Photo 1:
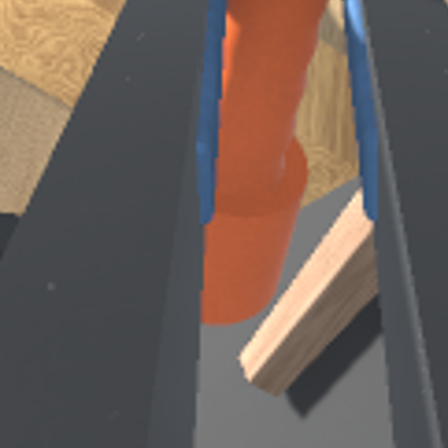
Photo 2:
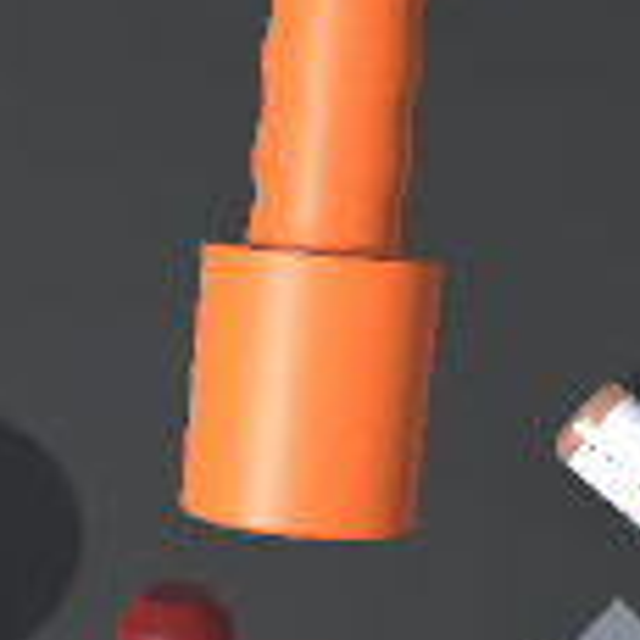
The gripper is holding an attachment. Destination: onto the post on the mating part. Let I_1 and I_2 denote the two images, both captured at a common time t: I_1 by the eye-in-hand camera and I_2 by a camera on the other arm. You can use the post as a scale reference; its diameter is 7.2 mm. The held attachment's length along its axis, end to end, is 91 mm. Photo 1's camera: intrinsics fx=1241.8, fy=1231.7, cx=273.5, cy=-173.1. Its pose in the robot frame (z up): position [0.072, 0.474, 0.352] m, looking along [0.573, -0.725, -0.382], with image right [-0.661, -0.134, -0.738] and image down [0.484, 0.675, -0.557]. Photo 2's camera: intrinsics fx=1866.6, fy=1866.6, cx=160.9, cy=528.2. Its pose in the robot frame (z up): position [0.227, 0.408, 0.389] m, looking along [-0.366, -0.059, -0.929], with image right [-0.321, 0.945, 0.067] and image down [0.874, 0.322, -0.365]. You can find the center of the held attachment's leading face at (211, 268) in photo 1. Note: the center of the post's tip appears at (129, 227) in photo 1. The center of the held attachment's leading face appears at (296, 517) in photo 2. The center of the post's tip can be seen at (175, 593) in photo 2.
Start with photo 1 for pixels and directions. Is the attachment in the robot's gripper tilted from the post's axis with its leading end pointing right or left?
left
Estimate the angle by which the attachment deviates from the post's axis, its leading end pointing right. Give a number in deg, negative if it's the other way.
-8
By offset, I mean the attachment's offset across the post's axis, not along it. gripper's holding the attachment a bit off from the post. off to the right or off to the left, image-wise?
to the right
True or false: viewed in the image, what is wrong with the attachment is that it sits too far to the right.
True
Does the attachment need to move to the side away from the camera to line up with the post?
Yes
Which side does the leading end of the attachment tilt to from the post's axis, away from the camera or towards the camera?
away
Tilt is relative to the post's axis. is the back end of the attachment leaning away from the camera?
no
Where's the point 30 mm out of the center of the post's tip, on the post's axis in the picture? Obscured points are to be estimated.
(126, 11)
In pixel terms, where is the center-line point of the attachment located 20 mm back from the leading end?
(242, 140)
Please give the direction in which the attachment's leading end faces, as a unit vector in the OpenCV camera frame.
[-0.18, 0.84, 0.51]
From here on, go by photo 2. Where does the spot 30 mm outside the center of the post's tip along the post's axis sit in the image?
(161, 84)
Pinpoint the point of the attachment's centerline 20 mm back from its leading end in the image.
(327, 205)
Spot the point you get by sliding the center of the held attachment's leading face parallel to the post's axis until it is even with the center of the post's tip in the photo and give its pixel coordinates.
(296, 538)
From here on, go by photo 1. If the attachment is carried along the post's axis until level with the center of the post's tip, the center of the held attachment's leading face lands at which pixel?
(211, 277)
